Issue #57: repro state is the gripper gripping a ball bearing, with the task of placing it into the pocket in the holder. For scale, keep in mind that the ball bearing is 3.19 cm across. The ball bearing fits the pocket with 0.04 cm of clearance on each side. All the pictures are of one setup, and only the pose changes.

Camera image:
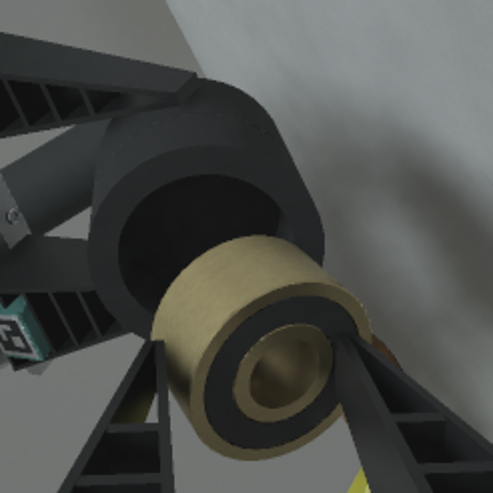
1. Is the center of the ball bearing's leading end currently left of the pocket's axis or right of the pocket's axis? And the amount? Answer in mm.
right, 3.5 mm
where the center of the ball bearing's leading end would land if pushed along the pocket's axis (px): (228, 271)

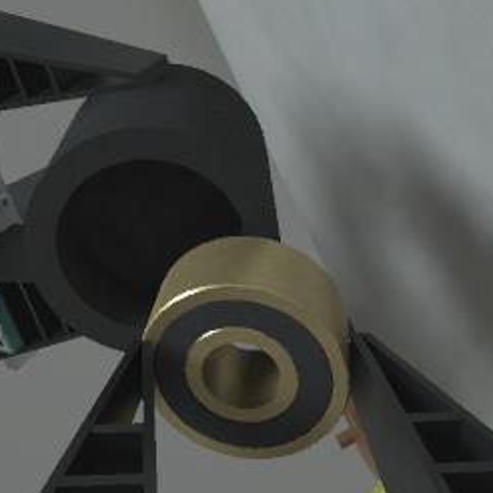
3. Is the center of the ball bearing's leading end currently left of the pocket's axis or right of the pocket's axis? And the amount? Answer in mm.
right, 17.6 mm
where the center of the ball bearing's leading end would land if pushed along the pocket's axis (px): (249, 307)

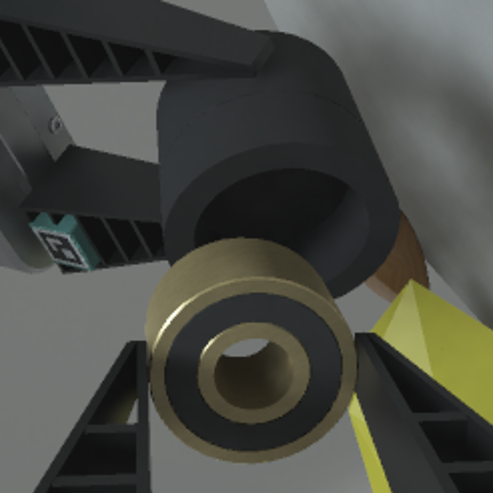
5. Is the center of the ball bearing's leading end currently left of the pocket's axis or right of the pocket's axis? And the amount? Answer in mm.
left, 10.3 mm
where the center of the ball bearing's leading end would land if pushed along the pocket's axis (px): (227, 247)
